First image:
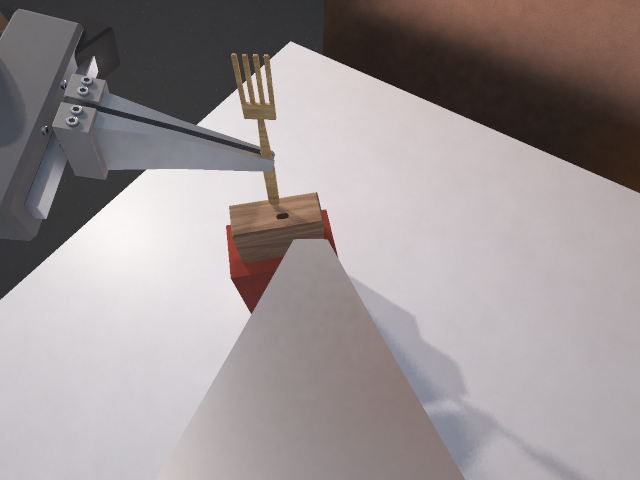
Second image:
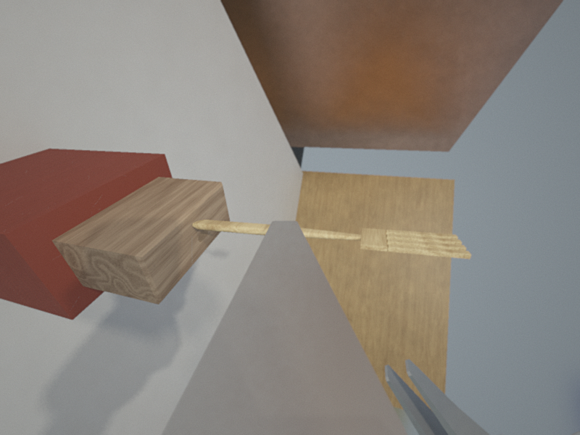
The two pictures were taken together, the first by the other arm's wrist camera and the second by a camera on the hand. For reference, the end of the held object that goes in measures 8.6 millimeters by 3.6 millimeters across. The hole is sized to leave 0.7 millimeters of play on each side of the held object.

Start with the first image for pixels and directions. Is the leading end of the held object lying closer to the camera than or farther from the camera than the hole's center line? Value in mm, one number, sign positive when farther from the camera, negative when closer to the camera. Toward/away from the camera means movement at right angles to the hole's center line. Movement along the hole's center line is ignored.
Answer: 11
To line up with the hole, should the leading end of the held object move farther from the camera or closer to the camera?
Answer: Closer
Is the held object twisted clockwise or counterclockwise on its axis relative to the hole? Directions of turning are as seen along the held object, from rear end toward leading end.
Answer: Clockwise
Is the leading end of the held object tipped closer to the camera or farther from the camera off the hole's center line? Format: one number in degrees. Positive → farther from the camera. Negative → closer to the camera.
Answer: -3
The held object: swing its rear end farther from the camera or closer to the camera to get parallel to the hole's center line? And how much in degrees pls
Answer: Closer, 3°
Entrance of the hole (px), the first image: (282, 216)
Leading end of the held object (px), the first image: (274, 205)
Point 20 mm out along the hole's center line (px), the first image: (280, 201)
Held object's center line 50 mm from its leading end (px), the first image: (267, 160)
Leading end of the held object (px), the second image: (195, 223)
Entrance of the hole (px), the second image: (203, 235)
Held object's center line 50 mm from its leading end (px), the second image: (285, 231)
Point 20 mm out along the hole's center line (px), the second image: (235, 239)
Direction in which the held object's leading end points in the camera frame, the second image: [-0.95, -0.06, 0.30]
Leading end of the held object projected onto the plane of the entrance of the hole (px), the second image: (193, 223)
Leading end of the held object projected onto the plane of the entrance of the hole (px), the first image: (274, 205)
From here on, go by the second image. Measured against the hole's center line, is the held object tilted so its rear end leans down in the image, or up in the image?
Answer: Up
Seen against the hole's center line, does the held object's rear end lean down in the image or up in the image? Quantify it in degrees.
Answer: Up, 2°
